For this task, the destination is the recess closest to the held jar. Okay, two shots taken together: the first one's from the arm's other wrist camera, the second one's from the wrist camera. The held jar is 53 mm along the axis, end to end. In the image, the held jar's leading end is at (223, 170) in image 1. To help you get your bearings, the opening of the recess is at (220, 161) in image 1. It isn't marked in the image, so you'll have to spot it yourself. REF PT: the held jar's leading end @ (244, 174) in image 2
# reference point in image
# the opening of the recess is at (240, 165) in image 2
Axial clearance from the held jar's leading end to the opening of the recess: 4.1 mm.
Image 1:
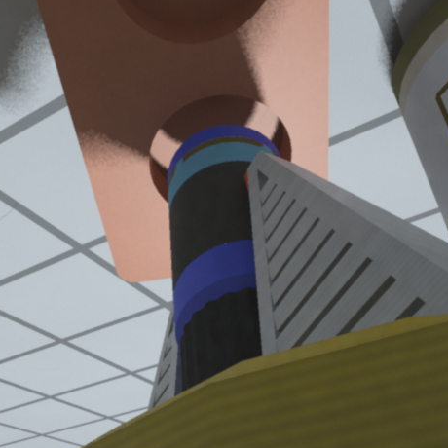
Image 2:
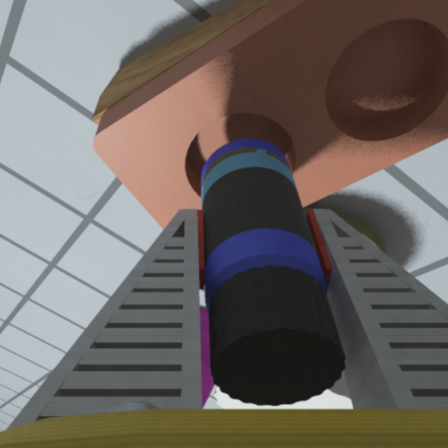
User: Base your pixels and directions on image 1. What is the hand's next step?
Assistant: It's lined up and straight, so slide it straight in.
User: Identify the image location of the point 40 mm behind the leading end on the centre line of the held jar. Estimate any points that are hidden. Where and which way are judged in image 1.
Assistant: (254, 334)
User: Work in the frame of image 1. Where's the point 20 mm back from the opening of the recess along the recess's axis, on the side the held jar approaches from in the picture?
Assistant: (232, 225)
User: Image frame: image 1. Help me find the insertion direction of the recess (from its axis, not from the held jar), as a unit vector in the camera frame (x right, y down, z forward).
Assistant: [0.00, -0.64, 0.77]
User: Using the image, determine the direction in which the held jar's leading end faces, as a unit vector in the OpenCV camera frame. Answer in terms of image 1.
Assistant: [0.00, -0.64, 0.77]
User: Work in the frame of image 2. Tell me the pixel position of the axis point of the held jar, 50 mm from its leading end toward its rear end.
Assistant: (274, 352)
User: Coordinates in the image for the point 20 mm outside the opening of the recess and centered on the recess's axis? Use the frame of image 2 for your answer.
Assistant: (248, 215)
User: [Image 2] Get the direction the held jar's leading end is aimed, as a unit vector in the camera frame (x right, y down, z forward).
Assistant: [0.00, -0.64, 0.77]
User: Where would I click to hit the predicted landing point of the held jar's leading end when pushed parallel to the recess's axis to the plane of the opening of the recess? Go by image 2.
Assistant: (243, 164)
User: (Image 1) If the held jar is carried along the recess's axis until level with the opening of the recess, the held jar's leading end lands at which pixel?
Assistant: (221, 158)
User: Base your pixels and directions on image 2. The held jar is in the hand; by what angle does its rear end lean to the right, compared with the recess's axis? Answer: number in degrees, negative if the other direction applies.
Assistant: 0
